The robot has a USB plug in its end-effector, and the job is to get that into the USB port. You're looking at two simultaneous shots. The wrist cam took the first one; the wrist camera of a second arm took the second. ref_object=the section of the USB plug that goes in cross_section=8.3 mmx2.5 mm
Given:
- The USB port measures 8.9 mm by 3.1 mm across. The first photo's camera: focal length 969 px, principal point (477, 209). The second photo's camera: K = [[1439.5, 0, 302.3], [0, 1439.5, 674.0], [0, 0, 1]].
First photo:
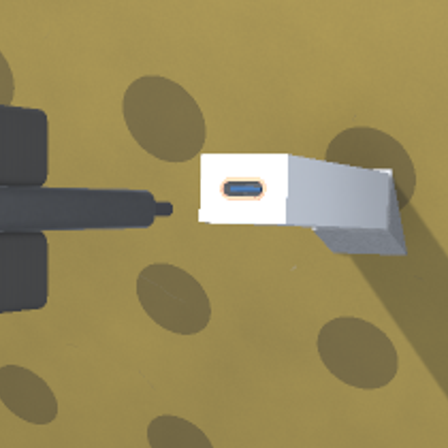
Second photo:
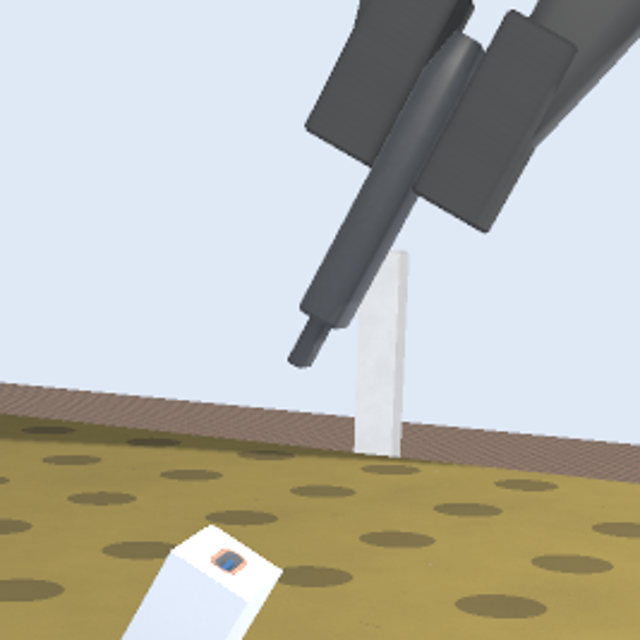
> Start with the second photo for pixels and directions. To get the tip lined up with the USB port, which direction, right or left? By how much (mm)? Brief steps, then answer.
Tip at (298, 364), USB port at (229, 561)
Gap along the axis ≈ 31.3 mm
Pushed straight in, it lands at (194, 547)
Its miss has a component of 37.3 px left
Scale that way ≈ 6.77 px/mm
Offset = 37.3 / 6.77 = 5.5 mm
=> Right, 5.5 mm
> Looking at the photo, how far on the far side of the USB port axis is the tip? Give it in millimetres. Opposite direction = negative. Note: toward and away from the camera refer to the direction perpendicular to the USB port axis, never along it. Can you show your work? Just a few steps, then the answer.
The second photo: tip at (298, 364), USB port at (229, 561)
The first photo: tip at (153, 209), USB port at (243, 188)
Let g be the gap along the axis, d the offset away from the second photo's camera, and s the offset to the right in the second photo
s ≈ -5.5 mm
In the second photo it looks 28.6 mm out along the axis: 0.94 g + 0.34 d = 28.6
In the first photo it looks 13.6 mm out along the axis: 0.53 g + 0.82 d + 0.2 s = 13.6
Solving: g = 31.2 mm, d = -2.3 mm
=> -2.3
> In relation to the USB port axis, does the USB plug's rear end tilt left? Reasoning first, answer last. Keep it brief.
Tip at (298, 364)
30 mm back along its center line: (406, 163)
If it were straight, that would be at (411, 166)
The difference has a component of 6.5 px left
At about 7.62 px/mm, that's 6.5 / 7.62 = 0.9 mm
Its rear end leans asin(0.9 / 30) = 2° that way, so its tip points right
=> Yes
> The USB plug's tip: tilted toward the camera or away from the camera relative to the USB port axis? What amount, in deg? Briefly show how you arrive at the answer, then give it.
If it were straight, the USB plug would be seen about 78° from end-on
It's seen about 82° from end-on
Its rear end leans 82 - 78 = 4° away from the camera, so its tip points toward the camera
=> Toward, 4°
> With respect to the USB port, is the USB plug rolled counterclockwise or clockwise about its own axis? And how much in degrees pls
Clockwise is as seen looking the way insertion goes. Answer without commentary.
Counterclockwise, 1°
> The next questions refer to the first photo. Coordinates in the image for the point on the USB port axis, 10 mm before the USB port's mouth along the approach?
(213, 185)
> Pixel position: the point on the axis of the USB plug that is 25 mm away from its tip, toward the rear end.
(28, 209)
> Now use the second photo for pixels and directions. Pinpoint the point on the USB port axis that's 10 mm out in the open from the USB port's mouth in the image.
(261, 505)
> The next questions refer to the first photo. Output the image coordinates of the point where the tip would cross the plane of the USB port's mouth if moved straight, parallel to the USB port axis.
(256, 215)
